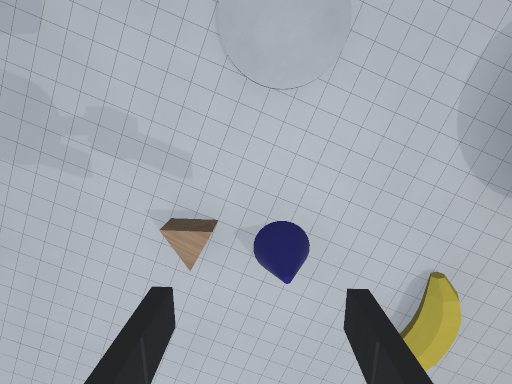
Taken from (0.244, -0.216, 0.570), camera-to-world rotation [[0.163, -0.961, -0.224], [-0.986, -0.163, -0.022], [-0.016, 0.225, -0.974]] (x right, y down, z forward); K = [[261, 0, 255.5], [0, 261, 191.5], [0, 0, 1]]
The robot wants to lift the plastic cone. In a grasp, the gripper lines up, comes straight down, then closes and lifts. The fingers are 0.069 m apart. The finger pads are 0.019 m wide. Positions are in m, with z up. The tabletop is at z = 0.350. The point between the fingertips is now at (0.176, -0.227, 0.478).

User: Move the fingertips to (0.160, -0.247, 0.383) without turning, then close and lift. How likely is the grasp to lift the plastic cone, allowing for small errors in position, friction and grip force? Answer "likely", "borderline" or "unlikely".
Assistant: borderline

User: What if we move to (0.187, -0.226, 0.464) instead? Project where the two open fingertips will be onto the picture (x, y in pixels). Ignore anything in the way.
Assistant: (182, 264) and (336, 266)

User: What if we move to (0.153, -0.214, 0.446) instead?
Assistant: (164, 300) and (291, 301)
